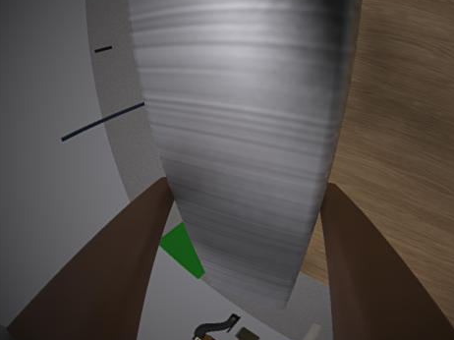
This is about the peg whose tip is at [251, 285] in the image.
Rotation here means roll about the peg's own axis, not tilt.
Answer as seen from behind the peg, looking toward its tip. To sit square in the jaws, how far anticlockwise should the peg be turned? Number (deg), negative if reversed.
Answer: +17

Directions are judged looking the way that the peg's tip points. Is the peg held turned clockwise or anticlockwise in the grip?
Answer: clockwise

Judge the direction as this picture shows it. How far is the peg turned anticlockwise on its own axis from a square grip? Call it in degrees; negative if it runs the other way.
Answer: -17
